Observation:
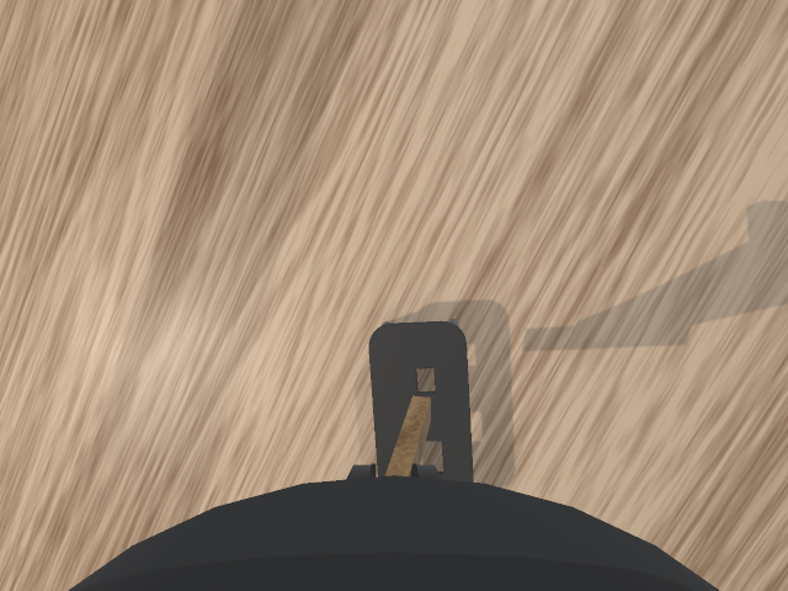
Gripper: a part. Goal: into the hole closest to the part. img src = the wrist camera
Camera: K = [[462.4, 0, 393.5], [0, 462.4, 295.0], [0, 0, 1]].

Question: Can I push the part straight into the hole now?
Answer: Not yet. Tilt the part's tail end 4° right and 12° toward the camera, pivoting on its leading end. Twist it 4° counterclockwise, as seen from its tail end. Move the part 1 mm toward the camera. Then guide it straight in.
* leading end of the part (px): x=421, y=408
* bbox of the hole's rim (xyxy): [416, 368, 435, 393]
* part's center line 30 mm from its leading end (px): x=407, y=456
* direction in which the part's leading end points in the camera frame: [0.21, -0.30, 0.93]
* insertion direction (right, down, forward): [0.12, -0.11, 0.99]
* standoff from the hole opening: 34 mm
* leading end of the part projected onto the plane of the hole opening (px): x=426, y=382
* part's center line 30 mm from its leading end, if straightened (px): x=416, y=440
